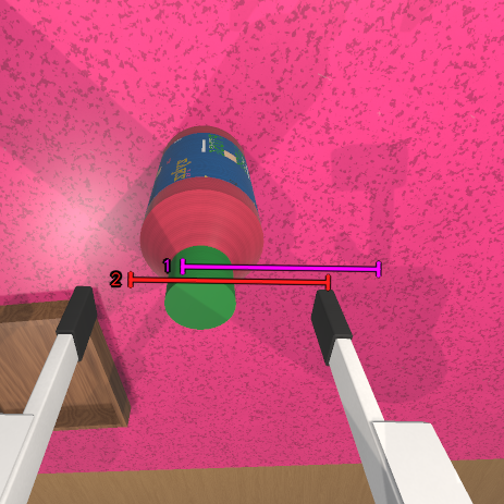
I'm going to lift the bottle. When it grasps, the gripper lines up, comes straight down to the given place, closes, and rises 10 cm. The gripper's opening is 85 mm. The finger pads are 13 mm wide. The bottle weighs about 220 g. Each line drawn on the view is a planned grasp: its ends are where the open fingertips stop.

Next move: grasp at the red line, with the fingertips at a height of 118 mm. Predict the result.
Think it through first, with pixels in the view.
Open fingertips: (130, 279) and (328, 282)
Way in: clear.
The fingers overlap it by 16 mm from their tips.
Width at the pads: 29 mm
Once gripped, the pads press on it head-on.
Weight: about 220 g
Center of mass: (202, 205), 2 mm horizontally from the middle of where it's gripped
The pads can hold that.
Answer: It's held firmly, and lifts cleanly.
